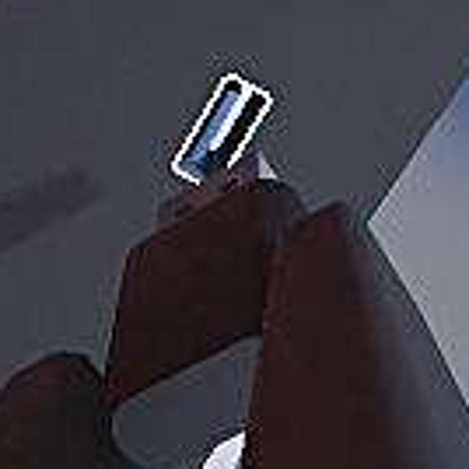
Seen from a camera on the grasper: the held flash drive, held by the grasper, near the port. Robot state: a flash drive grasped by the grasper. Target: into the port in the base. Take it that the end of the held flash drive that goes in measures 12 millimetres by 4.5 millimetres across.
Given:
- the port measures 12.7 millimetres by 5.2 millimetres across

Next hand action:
Twist the flash drive 29.2° counterclockwise, as seen from its rear end. Then push it straight in.
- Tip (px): (219, 194)
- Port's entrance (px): (221, 133)
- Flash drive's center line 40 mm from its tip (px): (208, 401)
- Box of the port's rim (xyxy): [174, 76, 269, 188]
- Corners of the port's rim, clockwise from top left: (229, 76), (269, 98), (214, 188), (174, 167)
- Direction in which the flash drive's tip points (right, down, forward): [0.01, -0.43, 0.90]
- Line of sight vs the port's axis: 20.5°
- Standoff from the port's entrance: 17 mm
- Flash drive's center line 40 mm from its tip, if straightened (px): (210, 402)
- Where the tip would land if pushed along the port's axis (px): (221, 134)
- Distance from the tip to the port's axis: 0 mm
